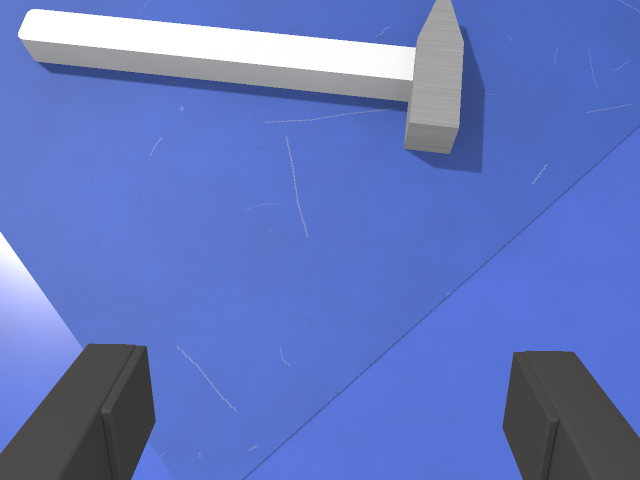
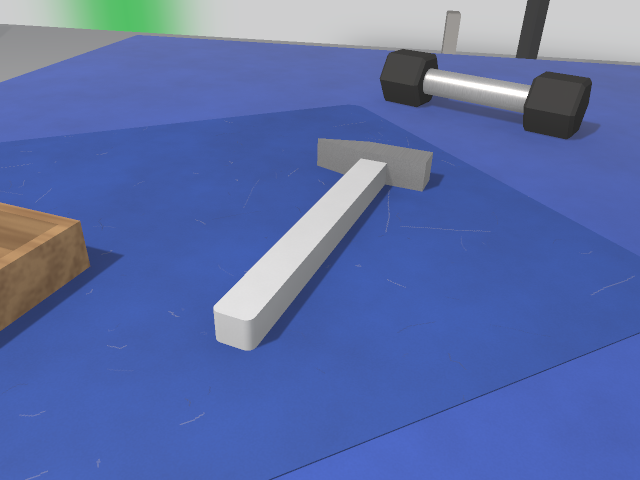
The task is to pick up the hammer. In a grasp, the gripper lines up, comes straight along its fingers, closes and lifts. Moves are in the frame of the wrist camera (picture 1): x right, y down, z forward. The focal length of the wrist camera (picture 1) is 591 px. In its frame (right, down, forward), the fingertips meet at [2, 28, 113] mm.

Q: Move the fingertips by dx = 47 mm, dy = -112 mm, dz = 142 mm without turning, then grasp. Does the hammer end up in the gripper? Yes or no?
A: Yes

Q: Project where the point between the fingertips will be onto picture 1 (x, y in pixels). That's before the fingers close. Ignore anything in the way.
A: [433, 45]

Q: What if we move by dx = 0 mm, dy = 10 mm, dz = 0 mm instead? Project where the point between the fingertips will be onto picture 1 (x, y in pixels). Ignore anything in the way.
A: [328, 438]

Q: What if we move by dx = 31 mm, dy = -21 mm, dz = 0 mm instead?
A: [490, 276]

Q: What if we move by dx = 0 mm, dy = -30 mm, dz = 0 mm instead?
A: [328, 232]

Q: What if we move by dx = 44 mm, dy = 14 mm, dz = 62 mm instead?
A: [475, 381]

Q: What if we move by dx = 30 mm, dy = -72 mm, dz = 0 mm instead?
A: [483, 8]

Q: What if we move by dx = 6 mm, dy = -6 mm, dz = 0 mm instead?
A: [358, 355]

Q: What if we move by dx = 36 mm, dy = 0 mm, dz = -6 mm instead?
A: [524, 394]
